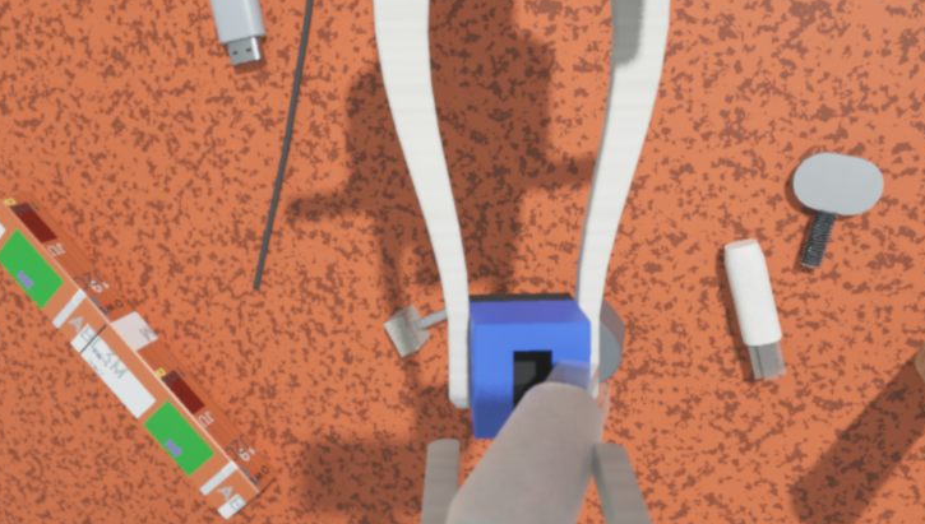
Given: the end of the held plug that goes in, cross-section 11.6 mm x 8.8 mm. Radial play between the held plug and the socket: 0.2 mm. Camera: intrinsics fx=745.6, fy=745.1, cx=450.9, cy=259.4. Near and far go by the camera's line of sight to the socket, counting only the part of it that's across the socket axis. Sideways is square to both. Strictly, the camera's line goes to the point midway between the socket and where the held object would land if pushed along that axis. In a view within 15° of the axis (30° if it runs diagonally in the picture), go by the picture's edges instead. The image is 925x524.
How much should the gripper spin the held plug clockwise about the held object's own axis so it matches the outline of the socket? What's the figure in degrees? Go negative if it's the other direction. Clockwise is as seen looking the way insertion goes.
-2

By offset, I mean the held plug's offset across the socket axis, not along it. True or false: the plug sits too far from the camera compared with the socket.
True

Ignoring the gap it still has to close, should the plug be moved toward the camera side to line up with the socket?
Yes

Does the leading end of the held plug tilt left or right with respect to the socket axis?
Right

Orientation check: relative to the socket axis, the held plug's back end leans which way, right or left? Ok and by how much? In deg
Left, 19°

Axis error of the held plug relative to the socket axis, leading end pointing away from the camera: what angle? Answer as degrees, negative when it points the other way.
9

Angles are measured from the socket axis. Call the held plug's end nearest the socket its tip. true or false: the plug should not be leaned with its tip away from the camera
true
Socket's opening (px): x=532, y=382
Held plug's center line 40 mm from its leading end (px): x=521, y=505
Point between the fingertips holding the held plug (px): x=525, y=452
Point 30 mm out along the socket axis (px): x=560, y=458
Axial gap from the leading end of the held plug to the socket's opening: 4.9 mm
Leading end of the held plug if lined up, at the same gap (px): x=536, y=392
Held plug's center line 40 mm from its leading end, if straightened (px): x=641, y=516
